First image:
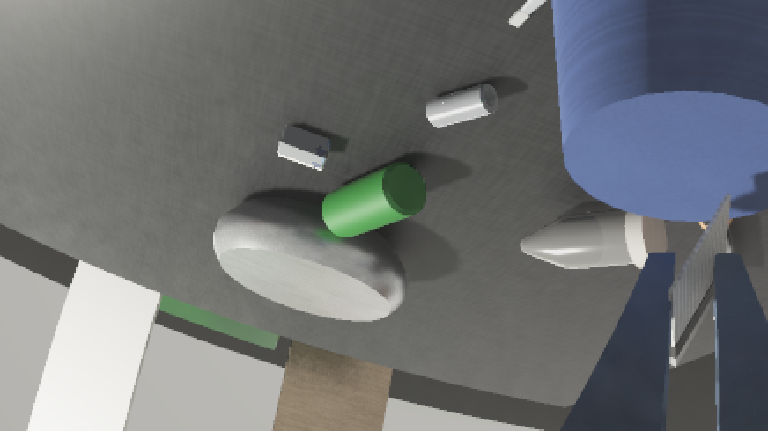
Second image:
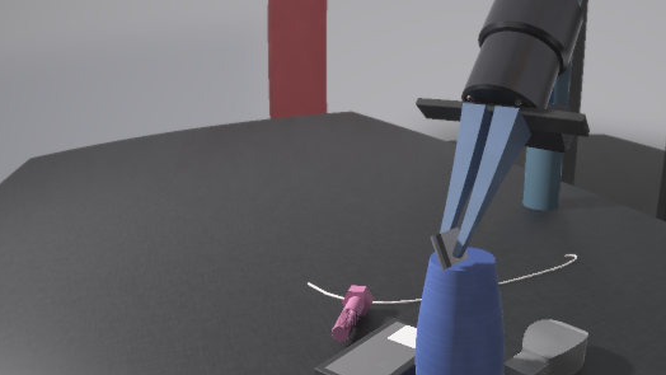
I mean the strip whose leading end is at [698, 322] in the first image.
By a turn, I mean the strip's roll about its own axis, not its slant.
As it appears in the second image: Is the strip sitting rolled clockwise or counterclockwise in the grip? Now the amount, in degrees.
counterclockwise, 26 degrees
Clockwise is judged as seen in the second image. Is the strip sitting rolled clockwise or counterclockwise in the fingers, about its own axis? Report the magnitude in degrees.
counterclockwise, 26 degrees
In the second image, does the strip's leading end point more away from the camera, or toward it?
toward
